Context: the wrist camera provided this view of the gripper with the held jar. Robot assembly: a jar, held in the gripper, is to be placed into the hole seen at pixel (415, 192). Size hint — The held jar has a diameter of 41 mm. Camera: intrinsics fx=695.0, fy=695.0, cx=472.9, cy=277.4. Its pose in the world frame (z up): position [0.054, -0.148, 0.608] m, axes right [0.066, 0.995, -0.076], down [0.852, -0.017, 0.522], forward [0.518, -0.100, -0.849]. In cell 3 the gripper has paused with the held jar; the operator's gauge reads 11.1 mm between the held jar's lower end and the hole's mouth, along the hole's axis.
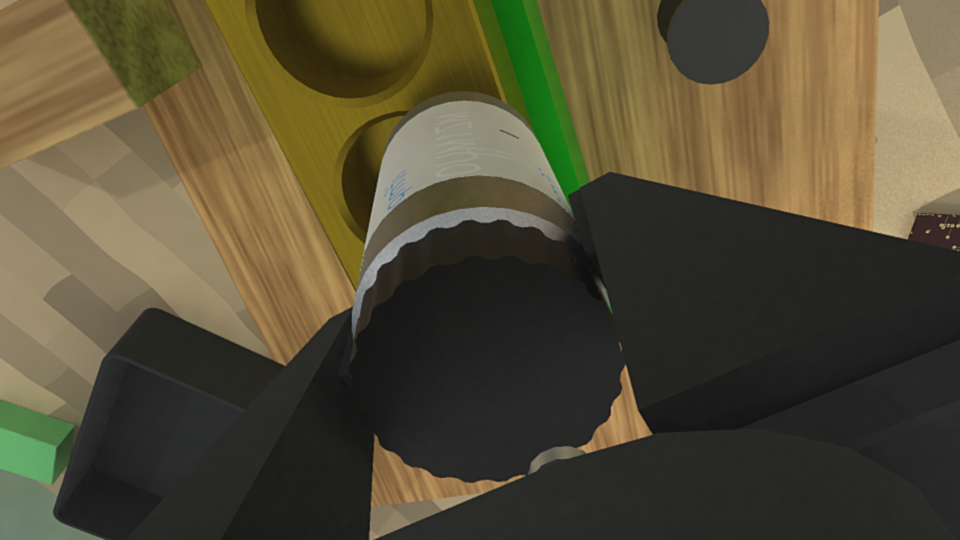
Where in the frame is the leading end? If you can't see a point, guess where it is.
(462, 170)

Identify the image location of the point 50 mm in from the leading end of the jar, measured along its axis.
(472, 253)

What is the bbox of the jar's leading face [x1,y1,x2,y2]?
[390, 97, 533, 235]

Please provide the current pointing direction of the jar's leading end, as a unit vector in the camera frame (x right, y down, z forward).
[-0.05, -0.46, 0.89]

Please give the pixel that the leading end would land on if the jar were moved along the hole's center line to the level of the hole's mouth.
(466, 154)

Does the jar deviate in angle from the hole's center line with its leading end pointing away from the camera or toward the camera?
Away

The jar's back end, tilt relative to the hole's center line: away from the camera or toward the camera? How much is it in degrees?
Toward, 6°

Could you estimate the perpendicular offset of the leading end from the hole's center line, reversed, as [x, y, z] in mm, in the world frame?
[10.9, -15.1, 0.0]

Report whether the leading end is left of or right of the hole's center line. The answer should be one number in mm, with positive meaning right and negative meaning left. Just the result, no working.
10.3

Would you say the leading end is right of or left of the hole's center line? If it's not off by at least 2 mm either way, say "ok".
Right

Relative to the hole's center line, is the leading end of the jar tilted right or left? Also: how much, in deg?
Left, 6°

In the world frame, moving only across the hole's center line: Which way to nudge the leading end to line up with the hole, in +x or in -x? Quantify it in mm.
+x, 10.9 mm

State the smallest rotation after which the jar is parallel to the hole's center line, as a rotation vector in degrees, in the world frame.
[8, 4, 0]

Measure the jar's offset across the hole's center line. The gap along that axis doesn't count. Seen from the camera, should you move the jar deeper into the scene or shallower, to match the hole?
Deeper

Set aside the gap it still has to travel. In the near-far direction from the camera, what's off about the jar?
It's too near the camera.
